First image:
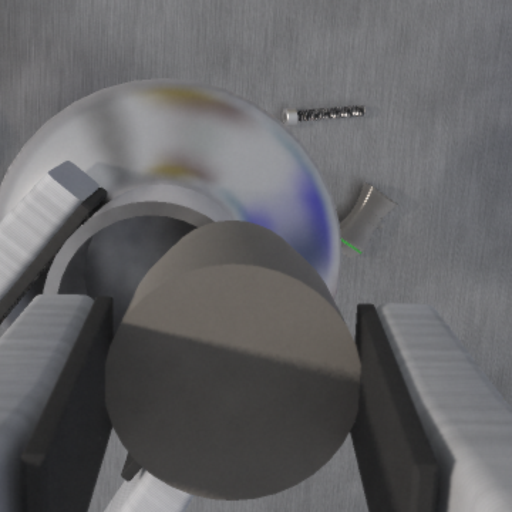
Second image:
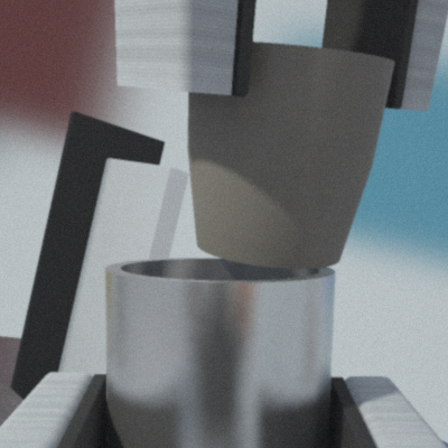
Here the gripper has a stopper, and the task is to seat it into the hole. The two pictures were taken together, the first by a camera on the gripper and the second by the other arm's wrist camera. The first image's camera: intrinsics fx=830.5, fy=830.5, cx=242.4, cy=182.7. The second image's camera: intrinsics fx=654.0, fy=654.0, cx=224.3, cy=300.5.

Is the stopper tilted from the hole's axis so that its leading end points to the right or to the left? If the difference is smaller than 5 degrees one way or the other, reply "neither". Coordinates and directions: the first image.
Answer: neither
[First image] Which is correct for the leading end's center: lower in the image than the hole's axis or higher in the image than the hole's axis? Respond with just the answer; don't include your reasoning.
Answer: higher
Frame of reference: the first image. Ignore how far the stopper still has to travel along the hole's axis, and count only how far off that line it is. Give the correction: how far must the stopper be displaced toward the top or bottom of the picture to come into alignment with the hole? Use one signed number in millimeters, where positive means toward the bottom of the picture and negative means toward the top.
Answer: +2.9 mm
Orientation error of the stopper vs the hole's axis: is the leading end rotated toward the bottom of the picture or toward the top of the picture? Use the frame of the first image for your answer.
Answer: up
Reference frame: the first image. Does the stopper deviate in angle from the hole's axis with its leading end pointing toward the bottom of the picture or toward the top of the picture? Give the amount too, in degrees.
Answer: 9.0 degrees up
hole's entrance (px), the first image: (151, 309)
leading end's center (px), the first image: (232, 293)
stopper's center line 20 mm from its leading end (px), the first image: (232, 345)
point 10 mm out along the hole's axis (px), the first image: (147, 324)
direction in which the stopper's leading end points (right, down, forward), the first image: [-0.02, -0.24, 0.97]
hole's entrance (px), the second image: (220, 268)
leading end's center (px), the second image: (268, 250)
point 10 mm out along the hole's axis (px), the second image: (221, 204)
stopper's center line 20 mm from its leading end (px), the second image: (281, 132)
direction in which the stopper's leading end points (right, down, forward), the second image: [-0.09, 0.95, 0.29]
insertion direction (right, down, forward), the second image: [-0.02, 0.99, 0.16]
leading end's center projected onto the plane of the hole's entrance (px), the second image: (267, 262)
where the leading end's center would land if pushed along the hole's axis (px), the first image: (231, 290)
